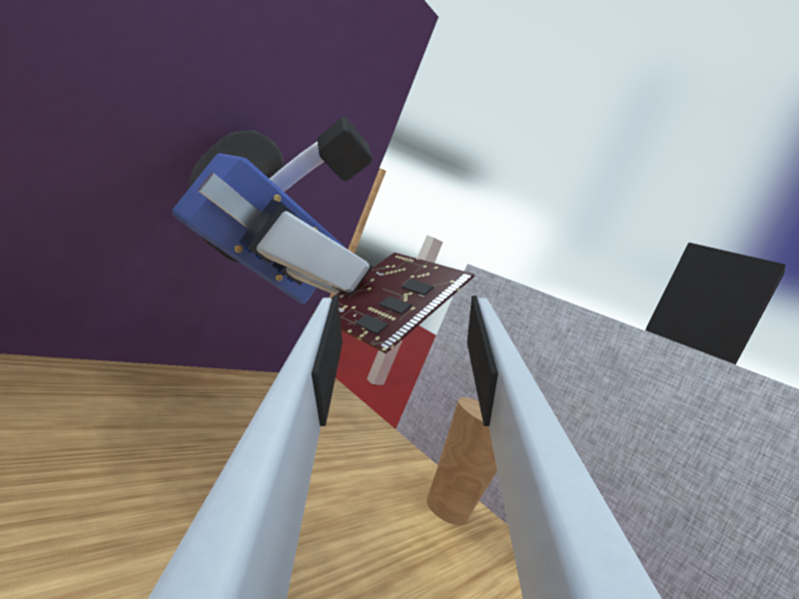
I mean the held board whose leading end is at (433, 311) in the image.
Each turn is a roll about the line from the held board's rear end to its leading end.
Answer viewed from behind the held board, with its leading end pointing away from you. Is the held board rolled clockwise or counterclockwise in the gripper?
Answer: counterclockwise

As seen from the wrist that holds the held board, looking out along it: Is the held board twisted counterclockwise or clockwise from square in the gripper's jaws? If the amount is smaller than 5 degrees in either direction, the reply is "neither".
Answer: counterclockwise
